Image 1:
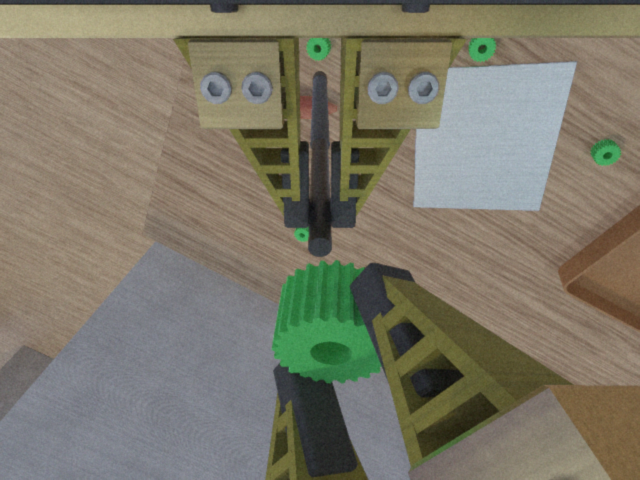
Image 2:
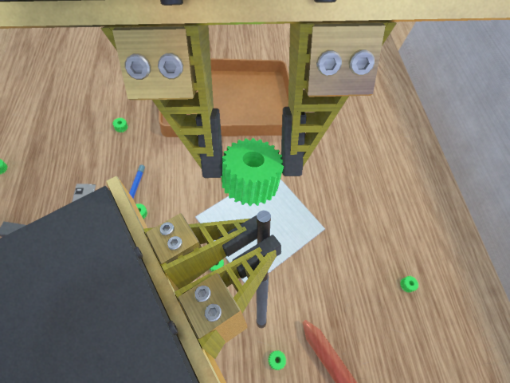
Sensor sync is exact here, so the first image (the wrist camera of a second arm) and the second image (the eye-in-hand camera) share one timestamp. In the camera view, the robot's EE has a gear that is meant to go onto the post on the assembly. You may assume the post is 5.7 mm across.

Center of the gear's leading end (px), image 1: [334, 297]
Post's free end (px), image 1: [320, 247]
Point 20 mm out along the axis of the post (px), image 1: [320, 311]
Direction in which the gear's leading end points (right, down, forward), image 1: [0.06, -0.68, 0.73]
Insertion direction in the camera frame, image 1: [0.00, -0.61, 0.79]
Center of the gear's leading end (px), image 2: [250, 183]
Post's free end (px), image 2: [263, 216]
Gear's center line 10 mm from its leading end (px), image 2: [252, 163]
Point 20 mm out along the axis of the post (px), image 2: [264, 183]
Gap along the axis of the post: 20.4 mm
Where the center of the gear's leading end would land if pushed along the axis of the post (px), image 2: [251, 216]
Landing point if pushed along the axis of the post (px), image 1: [331, 232]
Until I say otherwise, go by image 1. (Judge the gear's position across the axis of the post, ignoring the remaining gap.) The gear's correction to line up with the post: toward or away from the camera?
Away
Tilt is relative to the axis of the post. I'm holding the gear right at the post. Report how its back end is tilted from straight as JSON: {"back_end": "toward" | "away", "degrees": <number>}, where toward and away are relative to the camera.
{"back_end": "away", "degrees": 5}
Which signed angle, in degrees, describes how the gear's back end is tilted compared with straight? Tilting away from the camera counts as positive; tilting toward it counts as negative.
+5°
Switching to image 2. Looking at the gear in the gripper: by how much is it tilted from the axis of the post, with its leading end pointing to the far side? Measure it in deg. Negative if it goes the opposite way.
0
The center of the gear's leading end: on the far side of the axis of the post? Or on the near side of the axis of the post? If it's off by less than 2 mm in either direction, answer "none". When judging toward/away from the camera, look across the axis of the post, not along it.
none
